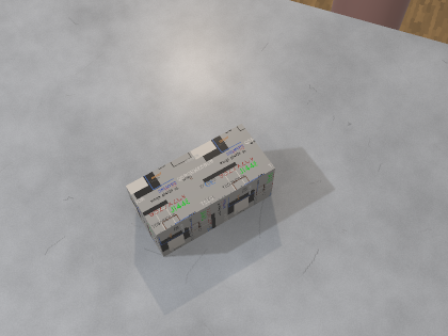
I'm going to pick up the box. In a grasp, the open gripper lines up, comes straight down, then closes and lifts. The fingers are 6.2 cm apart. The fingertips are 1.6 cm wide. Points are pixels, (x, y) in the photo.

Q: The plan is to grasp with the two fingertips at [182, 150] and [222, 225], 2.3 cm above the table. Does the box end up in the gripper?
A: Yes
